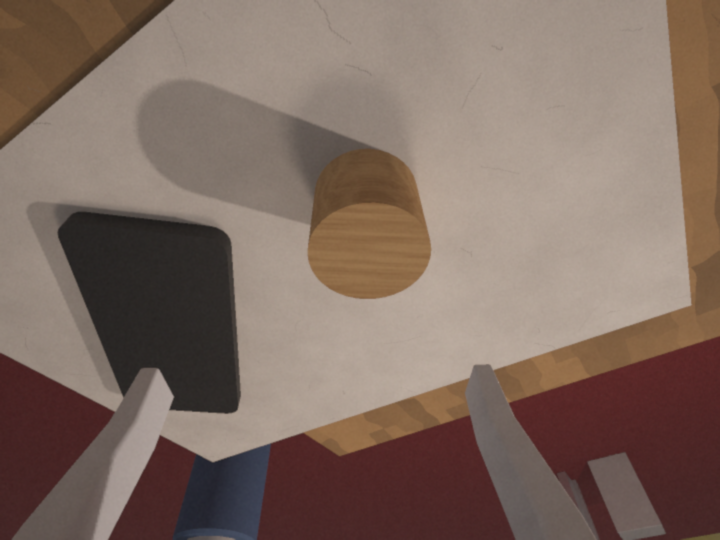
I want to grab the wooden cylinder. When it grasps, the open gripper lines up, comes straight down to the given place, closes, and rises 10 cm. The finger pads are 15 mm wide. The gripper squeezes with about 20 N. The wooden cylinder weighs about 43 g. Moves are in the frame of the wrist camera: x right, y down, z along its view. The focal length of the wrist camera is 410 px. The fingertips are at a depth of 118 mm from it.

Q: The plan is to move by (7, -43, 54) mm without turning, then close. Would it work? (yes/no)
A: yes

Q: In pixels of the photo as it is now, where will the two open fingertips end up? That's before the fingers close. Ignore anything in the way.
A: (244, 245) and (450, 244)
